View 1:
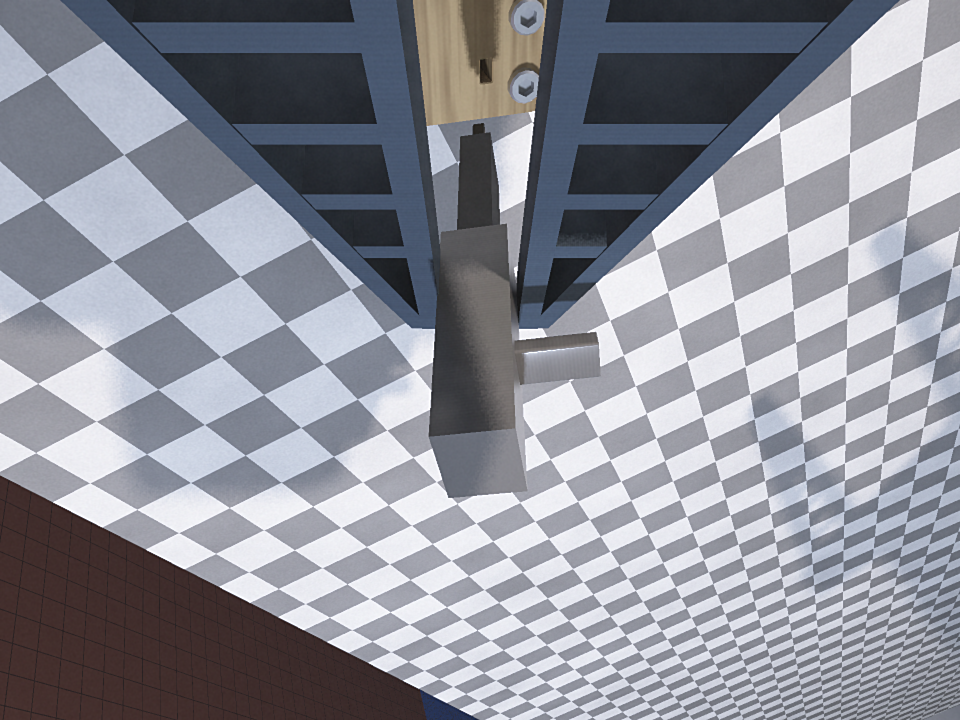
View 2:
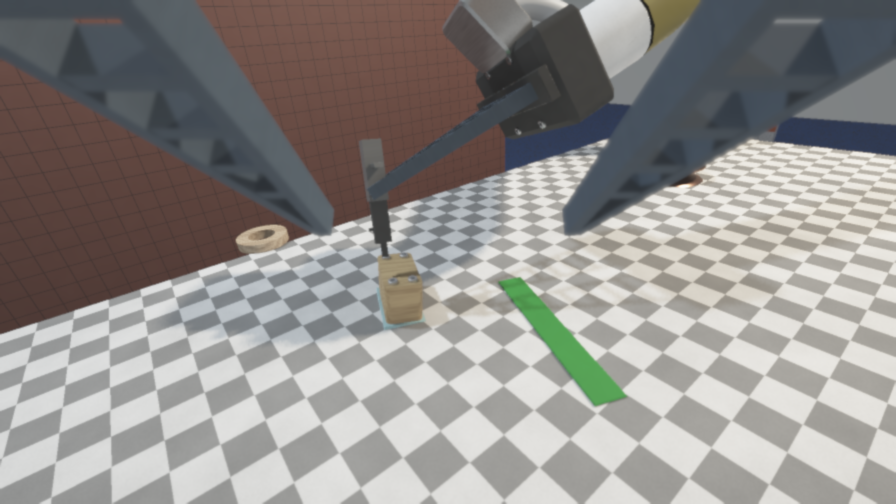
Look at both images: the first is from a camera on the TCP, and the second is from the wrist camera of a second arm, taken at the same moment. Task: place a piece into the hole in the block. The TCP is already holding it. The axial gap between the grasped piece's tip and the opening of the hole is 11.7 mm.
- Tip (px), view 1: [480, 133]
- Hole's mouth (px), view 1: [486, 71]
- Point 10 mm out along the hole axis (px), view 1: [503, 93]
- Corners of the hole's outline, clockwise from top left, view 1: [480, 60], [492, 58], [492, 82], [480, 83]
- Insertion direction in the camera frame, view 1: [-0.28, -0.65, 0.71]
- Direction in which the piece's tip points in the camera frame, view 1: [0.00, -0.72, 0.70]
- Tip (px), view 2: [385, 256]
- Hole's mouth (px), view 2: [396, 276]
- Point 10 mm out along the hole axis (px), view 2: [395, 261]
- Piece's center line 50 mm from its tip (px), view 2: [374, 173]
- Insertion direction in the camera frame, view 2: [-0.03, 0.89, 0.45]
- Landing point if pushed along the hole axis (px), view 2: [386, 273]
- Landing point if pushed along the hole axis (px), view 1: [461, 105]

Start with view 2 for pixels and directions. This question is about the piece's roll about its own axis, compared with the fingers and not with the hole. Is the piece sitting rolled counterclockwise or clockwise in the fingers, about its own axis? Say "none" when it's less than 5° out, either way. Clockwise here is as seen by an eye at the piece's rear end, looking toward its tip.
Counterclockwise

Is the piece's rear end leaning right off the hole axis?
No

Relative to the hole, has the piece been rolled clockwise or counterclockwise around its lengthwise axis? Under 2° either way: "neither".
Counterclockwise

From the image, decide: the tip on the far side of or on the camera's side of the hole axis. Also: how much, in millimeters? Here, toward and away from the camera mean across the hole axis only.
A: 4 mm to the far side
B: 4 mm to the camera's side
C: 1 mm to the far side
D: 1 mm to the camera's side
A

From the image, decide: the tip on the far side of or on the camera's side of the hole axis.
Far side

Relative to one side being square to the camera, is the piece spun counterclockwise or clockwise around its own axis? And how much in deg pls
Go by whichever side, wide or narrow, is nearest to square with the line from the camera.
Unclear from this view: somewhere between 2° counterclockwise and 73° counterclockwise. I'd look again from closer, or from another side.

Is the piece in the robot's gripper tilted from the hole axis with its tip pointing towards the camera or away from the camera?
Towards

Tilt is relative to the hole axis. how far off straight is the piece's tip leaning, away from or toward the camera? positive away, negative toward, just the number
-16°
